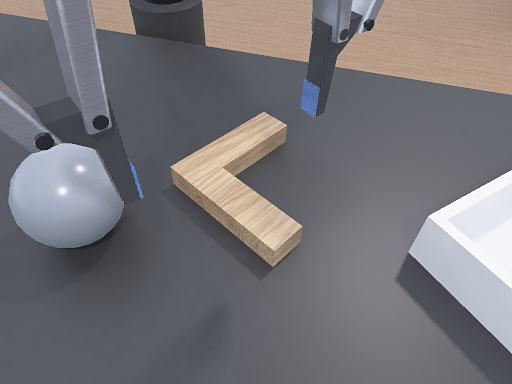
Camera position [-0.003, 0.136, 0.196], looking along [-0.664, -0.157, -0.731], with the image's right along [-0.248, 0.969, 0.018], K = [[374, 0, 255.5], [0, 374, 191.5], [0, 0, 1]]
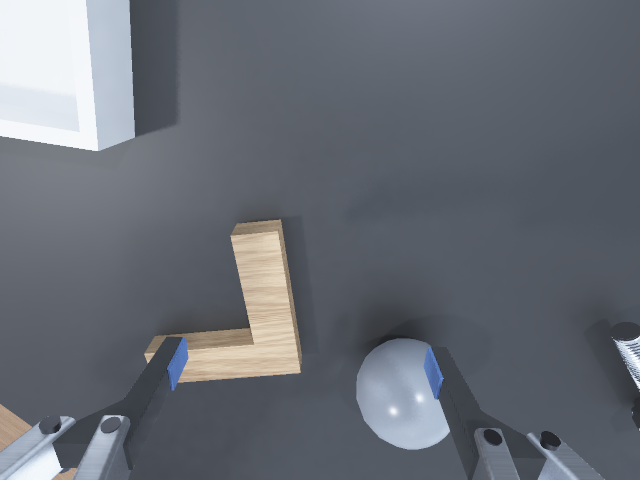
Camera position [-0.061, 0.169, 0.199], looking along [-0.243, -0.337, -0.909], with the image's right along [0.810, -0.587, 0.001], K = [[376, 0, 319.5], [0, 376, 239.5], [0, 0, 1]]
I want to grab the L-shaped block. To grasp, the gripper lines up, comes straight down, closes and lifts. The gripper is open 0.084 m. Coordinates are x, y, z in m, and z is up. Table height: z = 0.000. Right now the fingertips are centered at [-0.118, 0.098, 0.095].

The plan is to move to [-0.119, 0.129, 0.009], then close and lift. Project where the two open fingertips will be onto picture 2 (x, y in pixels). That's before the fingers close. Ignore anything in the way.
[195, 202] and [352, 209]

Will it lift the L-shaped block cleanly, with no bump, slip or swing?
No.
